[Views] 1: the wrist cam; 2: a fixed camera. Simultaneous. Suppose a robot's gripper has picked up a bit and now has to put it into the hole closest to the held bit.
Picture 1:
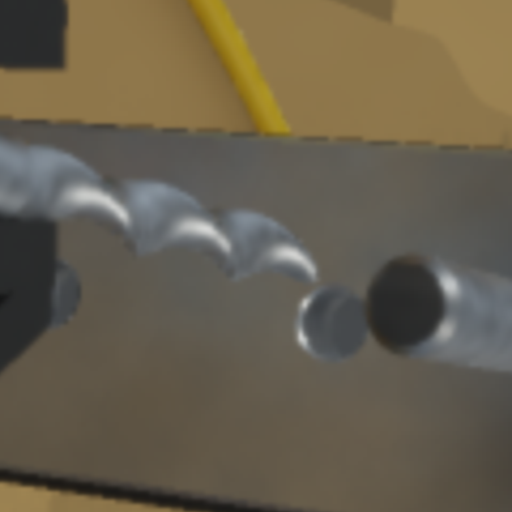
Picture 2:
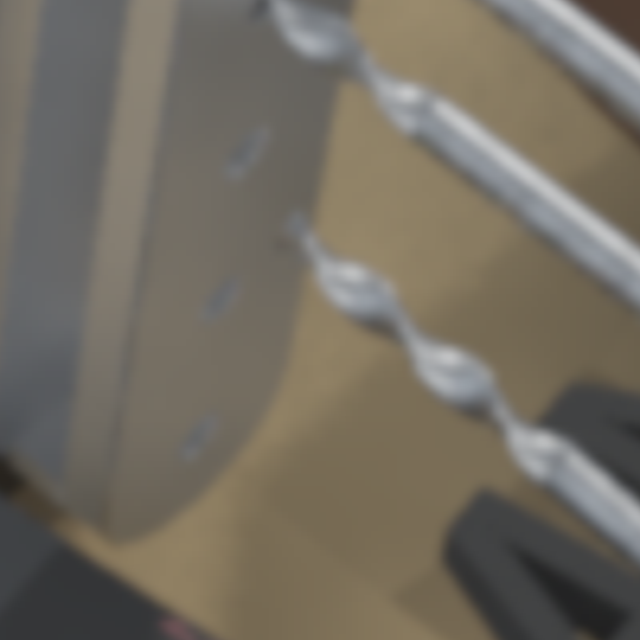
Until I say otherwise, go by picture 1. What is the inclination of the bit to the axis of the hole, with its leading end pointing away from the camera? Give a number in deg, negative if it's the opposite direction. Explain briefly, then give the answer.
Leading end at (292, 260)
20 mm back along its center line: (107, 208)
If it were straight, that would be at (121, 221)
The difference has a component of 17.1 px away from the camera
At about 17.45 px/mm, that's 17.1 / 17.45 = 1.0 mm
Its back end leans asin(1.0 / 20) = 3° that way, so its leading end points toward the camera
Answer: -3
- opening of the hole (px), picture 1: (332, 323)
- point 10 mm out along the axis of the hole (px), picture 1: (262, 311)
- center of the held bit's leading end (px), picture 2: (287, 229)
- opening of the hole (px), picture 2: (245, 153)
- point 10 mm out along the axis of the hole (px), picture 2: (341, 228)
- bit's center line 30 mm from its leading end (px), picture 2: (570, 478)
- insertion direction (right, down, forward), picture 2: [-0.69, -0.60, 0.41]
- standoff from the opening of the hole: 7.2 mm
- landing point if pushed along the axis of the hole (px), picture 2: (218, 175)
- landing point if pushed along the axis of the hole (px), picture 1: (341, 272)
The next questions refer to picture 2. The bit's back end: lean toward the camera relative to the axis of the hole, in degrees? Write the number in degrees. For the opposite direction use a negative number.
-1
